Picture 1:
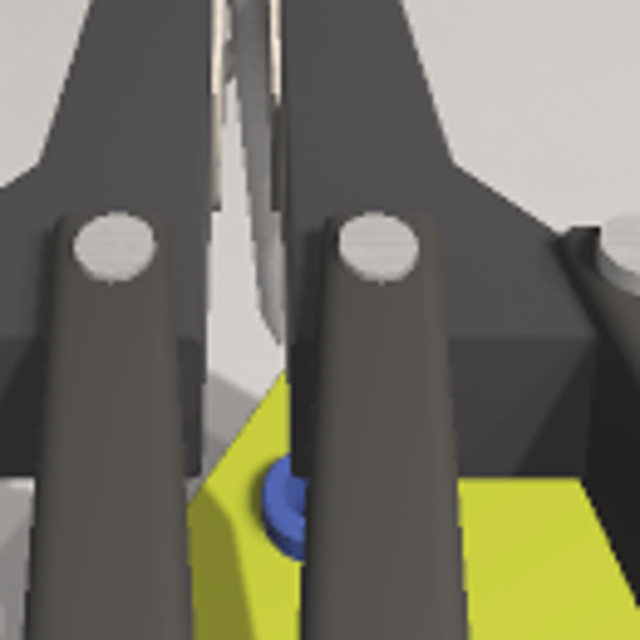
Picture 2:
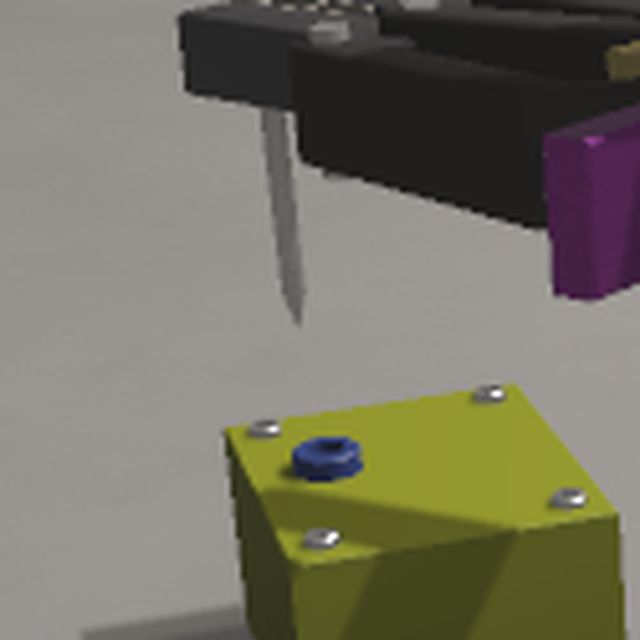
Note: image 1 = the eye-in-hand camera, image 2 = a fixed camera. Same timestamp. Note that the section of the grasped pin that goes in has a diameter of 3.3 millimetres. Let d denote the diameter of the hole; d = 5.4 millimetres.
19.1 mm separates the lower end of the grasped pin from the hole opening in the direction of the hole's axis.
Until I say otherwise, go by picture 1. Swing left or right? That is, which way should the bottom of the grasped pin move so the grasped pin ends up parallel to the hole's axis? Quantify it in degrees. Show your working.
Bottom at (280, 346)
30 mm back along its center line: (256, 101)
If it were straight, that would be at (274, 90)
The difference has a component of 17.9 px left
At about 11.15 px/mm, that's 17.9 / 11.15 = 1.6 mm
Its rear end leans asin(1.6 / 30) = 3° that way, so its bottom points right
=> left, 3 degrees
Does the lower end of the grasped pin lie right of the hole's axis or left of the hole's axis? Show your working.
Bottom at (280, 346), hole at (309, 491)
Gap along the axis ≈ 19.1 mm
Pushed straight in, it lands at (284, 490)
Its miss has a component of 25.3 px left
Scale that way ≈ 9.8 px/mm
Offset = 25.3 / 9.8 = 2.6 mm
=> left
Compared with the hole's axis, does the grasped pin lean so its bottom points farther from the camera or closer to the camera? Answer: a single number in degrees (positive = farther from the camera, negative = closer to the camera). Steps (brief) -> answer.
If it were straight, the grasped pin would be seen about 42° from end-on
It's seen about 39° from end-on
Its rear end leans 42 - 39 = 3° closer to the camera, so its bottom points farther from the camera
=> 3
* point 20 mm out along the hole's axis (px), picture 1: (307, 340)
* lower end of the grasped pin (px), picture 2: (298, 325)
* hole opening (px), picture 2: (326, 448)
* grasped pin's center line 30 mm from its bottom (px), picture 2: (273, 117)
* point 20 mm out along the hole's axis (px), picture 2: (311, 314)
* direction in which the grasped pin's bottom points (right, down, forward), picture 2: [0.06, 0.86, 0.50]
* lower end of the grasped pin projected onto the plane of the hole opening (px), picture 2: (312, 453)
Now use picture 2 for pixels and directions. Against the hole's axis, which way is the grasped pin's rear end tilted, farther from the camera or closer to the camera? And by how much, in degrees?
closer, 4 degrees
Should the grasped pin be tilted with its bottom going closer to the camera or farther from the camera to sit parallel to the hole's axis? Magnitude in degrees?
closer, 4 degrees
